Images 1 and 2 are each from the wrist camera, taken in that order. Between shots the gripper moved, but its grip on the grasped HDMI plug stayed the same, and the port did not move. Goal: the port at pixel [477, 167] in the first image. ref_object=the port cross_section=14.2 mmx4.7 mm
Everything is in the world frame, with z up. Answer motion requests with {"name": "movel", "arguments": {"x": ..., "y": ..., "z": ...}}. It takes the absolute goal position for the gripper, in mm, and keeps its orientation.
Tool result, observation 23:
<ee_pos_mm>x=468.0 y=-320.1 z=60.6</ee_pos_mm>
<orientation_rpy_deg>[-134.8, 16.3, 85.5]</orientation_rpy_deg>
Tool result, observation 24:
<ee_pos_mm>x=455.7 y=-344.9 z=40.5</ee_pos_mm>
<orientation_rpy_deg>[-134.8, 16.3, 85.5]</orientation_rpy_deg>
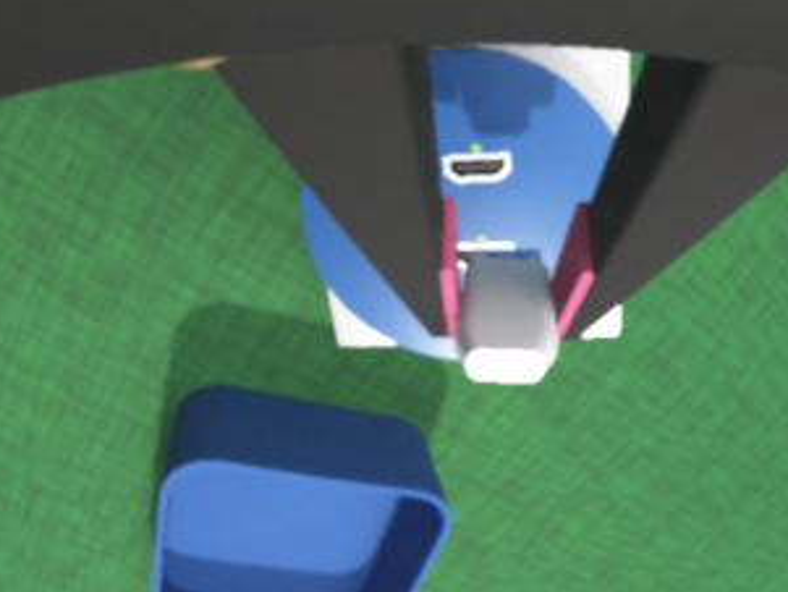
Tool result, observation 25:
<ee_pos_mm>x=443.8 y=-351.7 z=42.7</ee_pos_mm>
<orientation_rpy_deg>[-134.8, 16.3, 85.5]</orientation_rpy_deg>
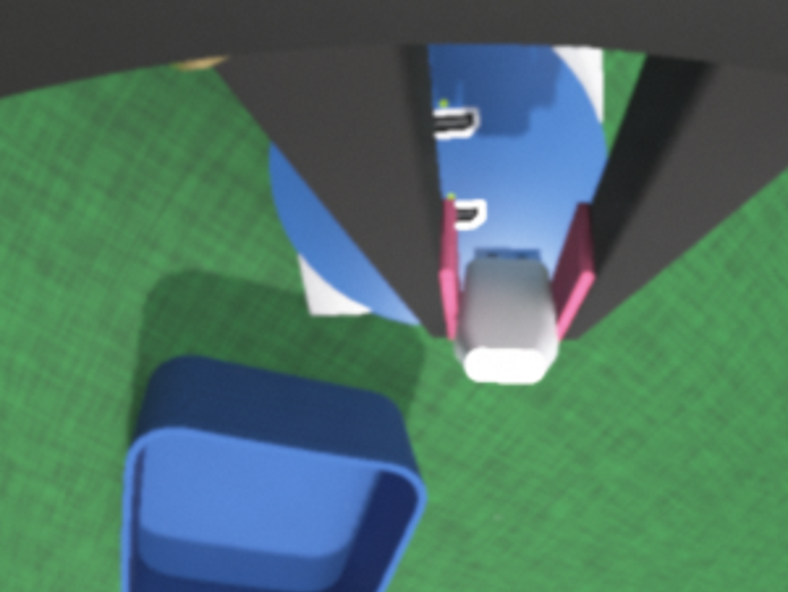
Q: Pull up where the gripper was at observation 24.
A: x=455.7 y=-344.9 z=40.5
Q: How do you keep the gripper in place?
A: {"name": "movel", "arguments": {"x": 443.8, "y": -351.7, "z": 42.7}}
